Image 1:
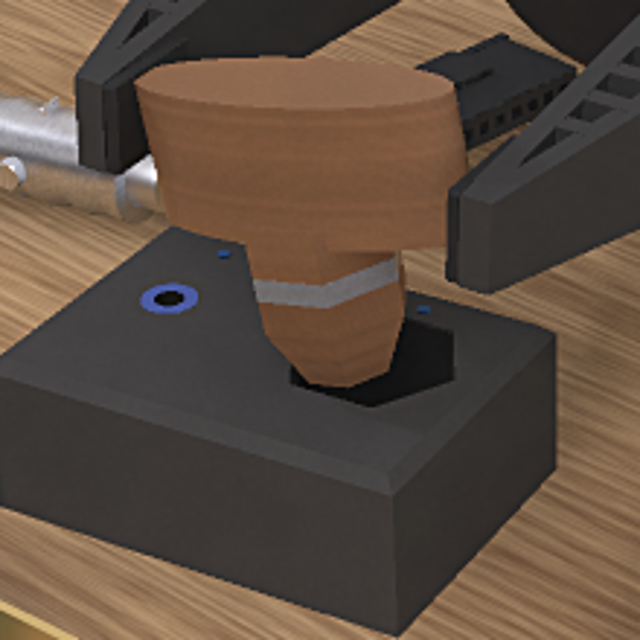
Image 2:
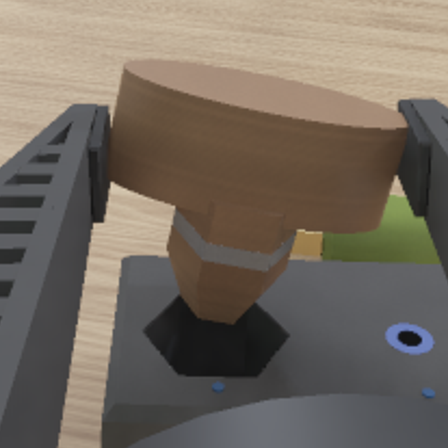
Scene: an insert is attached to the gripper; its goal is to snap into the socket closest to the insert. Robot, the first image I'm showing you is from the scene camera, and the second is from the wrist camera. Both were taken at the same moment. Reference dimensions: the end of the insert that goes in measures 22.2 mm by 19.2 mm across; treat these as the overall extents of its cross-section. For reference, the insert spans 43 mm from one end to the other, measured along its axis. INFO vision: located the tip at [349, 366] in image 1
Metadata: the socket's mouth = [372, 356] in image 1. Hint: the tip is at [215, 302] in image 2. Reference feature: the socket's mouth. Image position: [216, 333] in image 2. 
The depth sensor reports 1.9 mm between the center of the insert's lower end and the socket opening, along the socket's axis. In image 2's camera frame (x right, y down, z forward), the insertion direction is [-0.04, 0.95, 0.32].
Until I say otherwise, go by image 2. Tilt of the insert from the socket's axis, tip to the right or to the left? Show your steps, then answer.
Tip at [215, 302]
30 mm back along its center line: [252, 159]
If it were straight, that would be at [222, 155]
The difference has a component of 30.1 px to the right
At about 5.76 px/mm, that's 30.1 / 5.76 = 5.2 mm
Its top leans asin(5.2 / 30) = 10° that way, so its tip points to the left
Final answer: Left
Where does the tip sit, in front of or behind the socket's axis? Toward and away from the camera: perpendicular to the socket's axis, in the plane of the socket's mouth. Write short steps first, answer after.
Image 2: tip at [215, 302], socket at [216, 333]
Image 1: tip at [349, 366], socket at [372, 356]
Let g be the gap along the axis, d the offset away from image 2's camera, and s the offset to the right in image 2
s ≈ -0.5 mm
In image 2 it looks 5.3 mm out along the axis: 0.8 g + 0.6 d = 5.3
In image 1 it looks -1.2 mm out along the axis: 0.85 g - 0.43 d + 0.31 s = -1.2
Solving: g = 1.9 mm, d = 6.3 mm
Final answer: Behind
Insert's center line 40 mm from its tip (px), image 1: [293, 101]
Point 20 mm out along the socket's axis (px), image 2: [221, 234]
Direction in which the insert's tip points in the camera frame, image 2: [-0.21, 0.93, 0.32]
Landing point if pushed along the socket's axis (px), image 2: [214, 311]
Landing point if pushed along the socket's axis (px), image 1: [350, 378]
